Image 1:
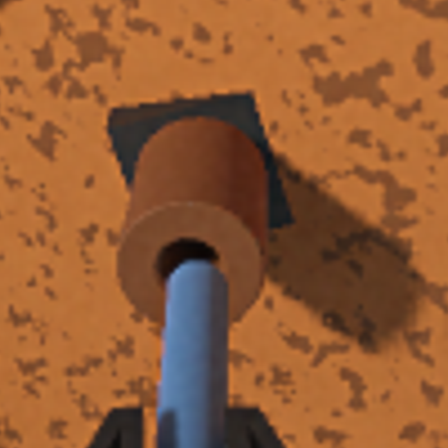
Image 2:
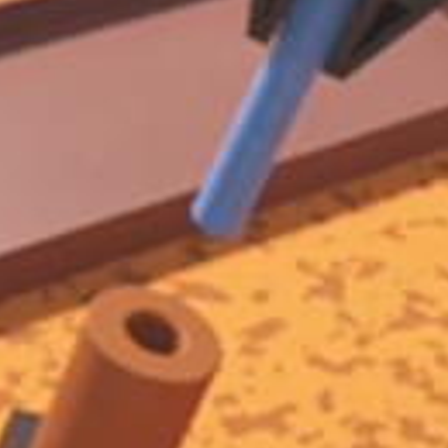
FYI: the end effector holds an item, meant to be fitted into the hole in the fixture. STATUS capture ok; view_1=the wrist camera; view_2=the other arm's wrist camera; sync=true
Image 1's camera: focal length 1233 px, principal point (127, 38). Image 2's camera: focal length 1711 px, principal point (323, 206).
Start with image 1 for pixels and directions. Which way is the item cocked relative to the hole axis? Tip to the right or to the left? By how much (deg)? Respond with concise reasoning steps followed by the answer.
Tip at (198, 287)
30 mm back along its center line: (192, 422)
If it were straight, that would be at (184, 419)
The difference has a component of 8.1 px to the right
At about 8.45 px/mm, that's 8.1 / 8.45 = 1.0 mm
Its back end leans asin(1.0 / 30) = 2° that way, so its tip points to the left
=> left, 2°

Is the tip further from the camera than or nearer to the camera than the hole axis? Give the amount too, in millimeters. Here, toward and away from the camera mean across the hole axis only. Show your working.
Image 1: tip at (198, 287), hole at (190, 269)
Image 2: tip at (216, 219), hole at (156, 332)
Let g be the gap along the axis, d the offset away from image 1's camera, and s the offset to the right in image 1
s ≈ 1.5 mm
In image 1 it looks 2.3 mm out along the axis: 0.51 g + 0.86 d - 0.01 s = 2.3
In image 2 it looks 20.8 mm out along the axis: 0.8 g - 0.59 d = 20.8
Solving: g = 19.5 mm, d = -8.9 mm
=> nearer, 8.9 mm

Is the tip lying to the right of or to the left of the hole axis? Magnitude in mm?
right, 1.5 mm

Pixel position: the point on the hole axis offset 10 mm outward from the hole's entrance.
(186, 303)

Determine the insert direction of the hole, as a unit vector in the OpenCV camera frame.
[0.11, -0.33, 0.94]

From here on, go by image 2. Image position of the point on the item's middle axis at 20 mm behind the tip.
(263, 124)

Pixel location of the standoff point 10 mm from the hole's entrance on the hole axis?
(176, 287)

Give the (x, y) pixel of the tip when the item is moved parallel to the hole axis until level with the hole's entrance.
(177, 308)

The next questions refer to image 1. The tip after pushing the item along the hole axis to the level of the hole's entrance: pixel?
(204, 222)

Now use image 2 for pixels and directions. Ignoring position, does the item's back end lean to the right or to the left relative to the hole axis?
right

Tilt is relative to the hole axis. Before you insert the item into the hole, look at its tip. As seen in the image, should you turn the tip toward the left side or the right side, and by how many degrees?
The right side, 2 degrees
